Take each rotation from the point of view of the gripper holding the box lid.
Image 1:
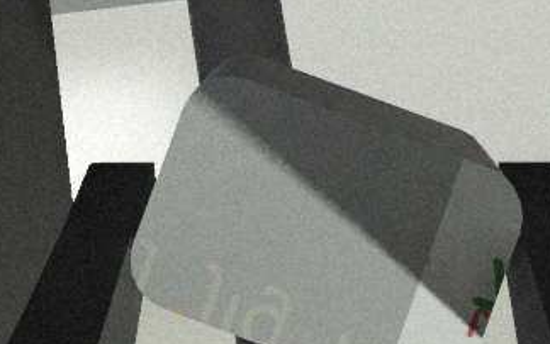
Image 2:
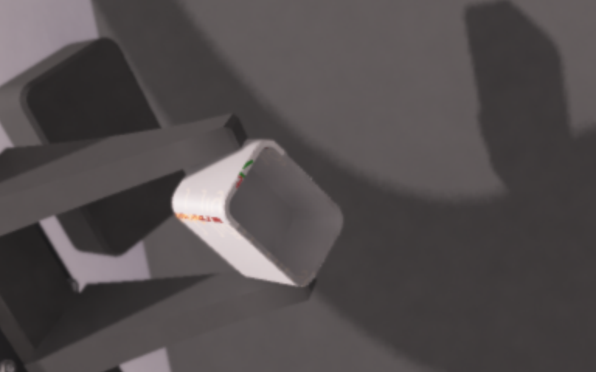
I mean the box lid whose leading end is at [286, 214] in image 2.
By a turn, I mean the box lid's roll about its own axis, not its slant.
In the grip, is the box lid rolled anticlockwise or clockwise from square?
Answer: Clockwise

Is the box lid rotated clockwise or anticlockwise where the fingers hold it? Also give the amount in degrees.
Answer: Clockwise, 20.0°
